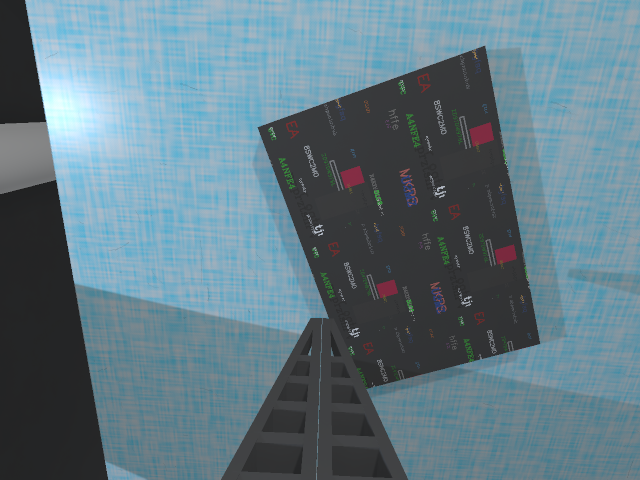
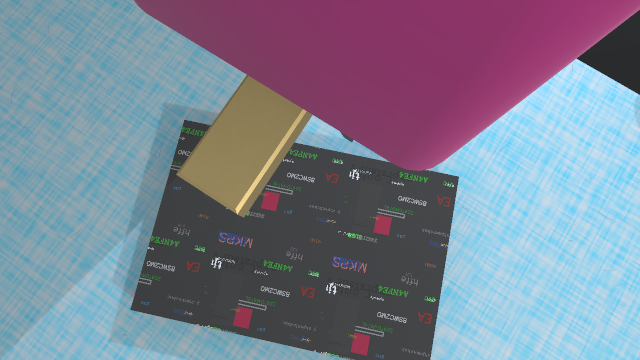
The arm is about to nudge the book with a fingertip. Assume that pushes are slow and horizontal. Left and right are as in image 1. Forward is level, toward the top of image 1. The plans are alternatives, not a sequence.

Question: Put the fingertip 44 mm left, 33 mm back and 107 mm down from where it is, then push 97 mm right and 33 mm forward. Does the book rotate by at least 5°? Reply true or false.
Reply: false

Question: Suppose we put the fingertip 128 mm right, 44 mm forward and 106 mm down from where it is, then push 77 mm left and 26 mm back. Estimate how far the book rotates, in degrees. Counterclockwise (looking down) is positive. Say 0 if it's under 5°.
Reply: 18

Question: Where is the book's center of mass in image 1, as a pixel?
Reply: (407, 239)

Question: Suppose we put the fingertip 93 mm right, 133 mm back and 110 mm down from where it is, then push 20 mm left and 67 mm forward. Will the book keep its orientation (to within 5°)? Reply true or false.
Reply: true

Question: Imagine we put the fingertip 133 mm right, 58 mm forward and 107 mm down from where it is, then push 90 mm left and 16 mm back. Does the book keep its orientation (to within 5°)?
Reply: No.

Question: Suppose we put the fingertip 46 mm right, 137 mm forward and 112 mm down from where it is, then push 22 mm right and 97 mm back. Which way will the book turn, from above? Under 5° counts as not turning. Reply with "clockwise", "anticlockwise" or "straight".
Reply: clockwise

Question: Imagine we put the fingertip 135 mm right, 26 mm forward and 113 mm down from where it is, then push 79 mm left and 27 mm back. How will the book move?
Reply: It slides along with almost no turn.

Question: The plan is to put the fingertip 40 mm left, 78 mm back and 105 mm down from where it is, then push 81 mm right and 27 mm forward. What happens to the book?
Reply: It slides, and turns counterclockwise by about 15° (seen from above).

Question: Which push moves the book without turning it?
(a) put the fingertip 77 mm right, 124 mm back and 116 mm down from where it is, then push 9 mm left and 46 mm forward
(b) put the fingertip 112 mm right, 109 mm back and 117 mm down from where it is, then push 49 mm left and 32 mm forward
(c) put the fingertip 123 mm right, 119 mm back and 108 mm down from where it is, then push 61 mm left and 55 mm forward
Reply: (a)
